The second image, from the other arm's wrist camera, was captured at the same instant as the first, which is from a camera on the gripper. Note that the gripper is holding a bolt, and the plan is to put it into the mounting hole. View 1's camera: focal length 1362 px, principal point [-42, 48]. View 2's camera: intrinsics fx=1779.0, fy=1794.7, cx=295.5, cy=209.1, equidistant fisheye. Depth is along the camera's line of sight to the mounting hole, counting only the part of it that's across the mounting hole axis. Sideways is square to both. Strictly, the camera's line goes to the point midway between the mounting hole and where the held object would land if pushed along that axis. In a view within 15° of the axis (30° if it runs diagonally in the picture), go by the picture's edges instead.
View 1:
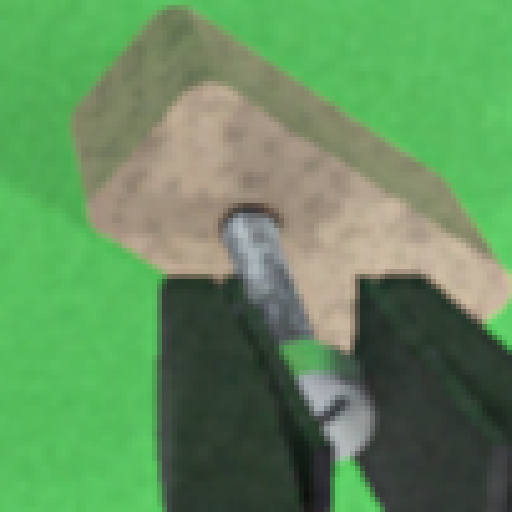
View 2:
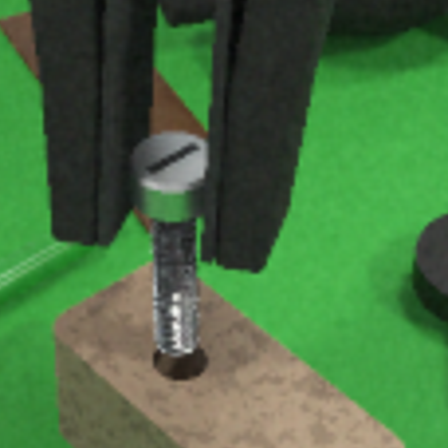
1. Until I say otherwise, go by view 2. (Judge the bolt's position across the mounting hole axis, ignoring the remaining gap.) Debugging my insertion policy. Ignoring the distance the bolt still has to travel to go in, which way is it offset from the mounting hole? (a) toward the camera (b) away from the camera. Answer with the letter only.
b
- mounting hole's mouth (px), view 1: [250, 229]
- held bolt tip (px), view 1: [248, 233]
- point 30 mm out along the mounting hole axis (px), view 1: [320, 406]
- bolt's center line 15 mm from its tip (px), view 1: [277, 315]
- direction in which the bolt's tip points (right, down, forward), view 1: [-0.01, -0.44, 0.90]
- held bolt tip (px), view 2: [176, 340]
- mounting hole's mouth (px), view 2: [180, 360]
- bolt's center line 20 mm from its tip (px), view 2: [174, 228]
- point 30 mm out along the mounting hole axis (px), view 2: [182, 191]
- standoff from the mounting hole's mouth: 2 mm
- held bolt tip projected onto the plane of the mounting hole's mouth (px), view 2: [176, 353]
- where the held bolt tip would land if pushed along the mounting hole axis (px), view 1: [243, 221]
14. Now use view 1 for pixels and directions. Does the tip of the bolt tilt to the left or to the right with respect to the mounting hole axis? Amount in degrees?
1.2 degrees right
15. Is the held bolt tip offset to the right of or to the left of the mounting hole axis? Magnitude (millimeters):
0 mm
